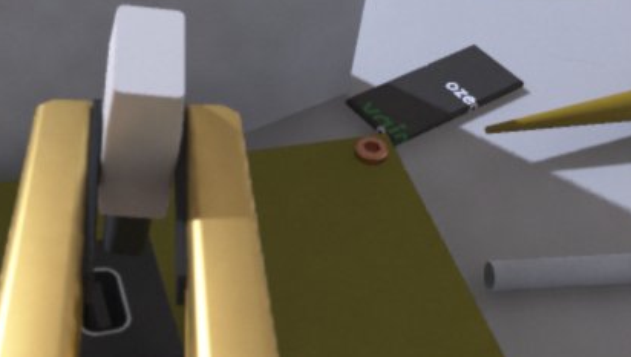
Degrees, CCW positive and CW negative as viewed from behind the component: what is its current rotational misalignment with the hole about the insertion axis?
-13°
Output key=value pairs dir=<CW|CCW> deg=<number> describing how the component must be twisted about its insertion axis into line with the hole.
dir=CCW deg=13
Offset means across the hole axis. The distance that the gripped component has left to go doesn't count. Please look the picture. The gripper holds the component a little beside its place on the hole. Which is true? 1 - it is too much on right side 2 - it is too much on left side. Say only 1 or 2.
1
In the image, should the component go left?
Yes
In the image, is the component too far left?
No
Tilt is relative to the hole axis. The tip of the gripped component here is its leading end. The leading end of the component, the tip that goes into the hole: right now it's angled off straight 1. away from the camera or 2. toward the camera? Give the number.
1
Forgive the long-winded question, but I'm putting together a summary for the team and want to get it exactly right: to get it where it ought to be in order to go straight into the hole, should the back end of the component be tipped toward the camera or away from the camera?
Away
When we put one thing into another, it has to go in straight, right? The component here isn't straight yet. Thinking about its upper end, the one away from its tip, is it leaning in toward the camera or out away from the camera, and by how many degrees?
In toward the camera, 7 degrees.
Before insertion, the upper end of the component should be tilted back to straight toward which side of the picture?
Left
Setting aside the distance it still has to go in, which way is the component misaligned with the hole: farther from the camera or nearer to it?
Farther
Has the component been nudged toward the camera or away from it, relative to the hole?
Away from it
